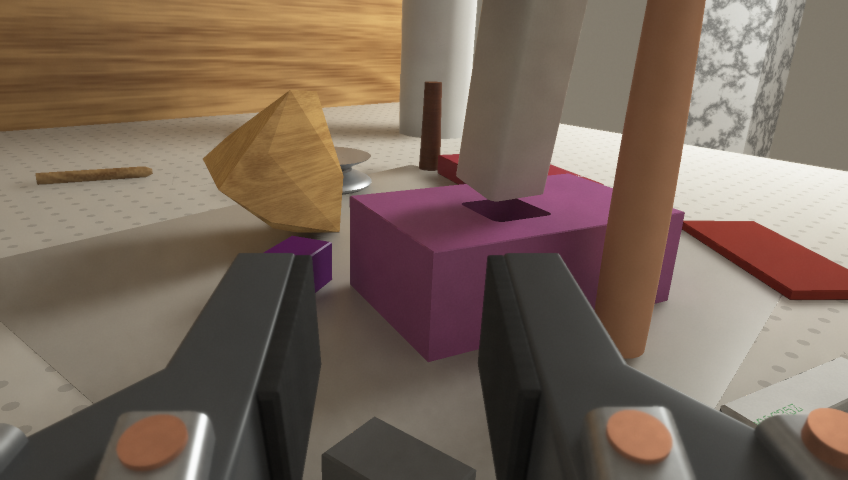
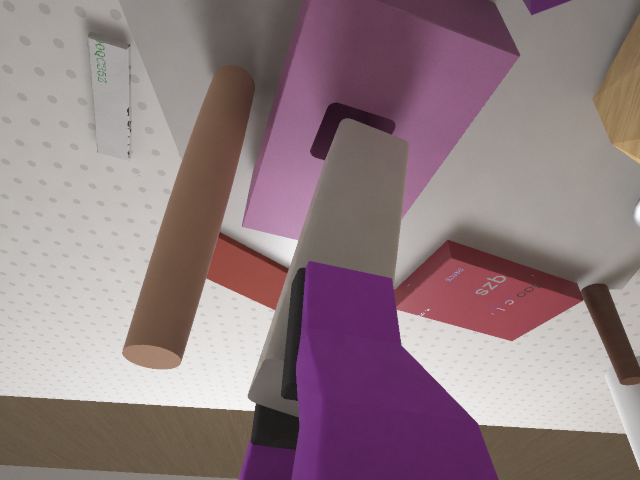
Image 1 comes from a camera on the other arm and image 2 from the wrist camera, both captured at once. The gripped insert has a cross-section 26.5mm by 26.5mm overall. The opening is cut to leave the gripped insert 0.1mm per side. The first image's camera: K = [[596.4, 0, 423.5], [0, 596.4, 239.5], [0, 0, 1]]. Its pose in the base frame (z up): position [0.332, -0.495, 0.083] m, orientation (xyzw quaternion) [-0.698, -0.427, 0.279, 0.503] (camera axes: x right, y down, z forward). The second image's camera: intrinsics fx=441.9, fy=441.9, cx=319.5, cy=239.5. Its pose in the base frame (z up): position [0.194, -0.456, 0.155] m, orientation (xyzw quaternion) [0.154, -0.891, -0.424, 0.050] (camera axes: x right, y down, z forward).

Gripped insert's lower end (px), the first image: (499, 183)
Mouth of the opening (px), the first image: (505, 208)
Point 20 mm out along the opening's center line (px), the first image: (509, 158)
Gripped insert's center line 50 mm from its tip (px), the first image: (524, 53)
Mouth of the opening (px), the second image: (351, 139)
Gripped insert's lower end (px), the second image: (364, 157)
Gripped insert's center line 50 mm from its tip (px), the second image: (341, 256)
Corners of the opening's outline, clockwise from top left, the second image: (330, 100), (398, 122), (369, 173), (307, 155)
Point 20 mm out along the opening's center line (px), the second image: (351, 174)
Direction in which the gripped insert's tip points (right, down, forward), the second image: [0.20, -0.71, 0.67]
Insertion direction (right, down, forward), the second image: [0.04, -0.77, 0.64]
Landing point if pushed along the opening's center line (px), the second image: (363, 142)
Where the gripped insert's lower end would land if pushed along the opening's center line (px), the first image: (497, 205)
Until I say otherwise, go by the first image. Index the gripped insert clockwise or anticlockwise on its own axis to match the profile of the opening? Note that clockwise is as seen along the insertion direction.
Clockwise
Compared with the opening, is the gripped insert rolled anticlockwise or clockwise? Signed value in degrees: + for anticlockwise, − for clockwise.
+2
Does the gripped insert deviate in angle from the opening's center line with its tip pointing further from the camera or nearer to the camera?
Further
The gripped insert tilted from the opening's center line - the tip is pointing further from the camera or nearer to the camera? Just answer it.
Further
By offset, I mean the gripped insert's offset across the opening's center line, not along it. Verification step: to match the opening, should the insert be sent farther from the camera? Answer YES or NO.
NO
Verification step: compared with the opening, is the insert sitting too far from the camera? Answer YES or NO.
YES
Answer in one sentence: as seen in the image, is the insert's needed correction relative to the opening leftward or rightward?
Its needed correction is rightward.
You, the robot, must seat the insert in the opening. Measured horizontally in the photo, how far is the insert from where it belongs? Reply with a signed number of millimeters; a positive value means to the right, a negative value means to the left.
-3.2 mm
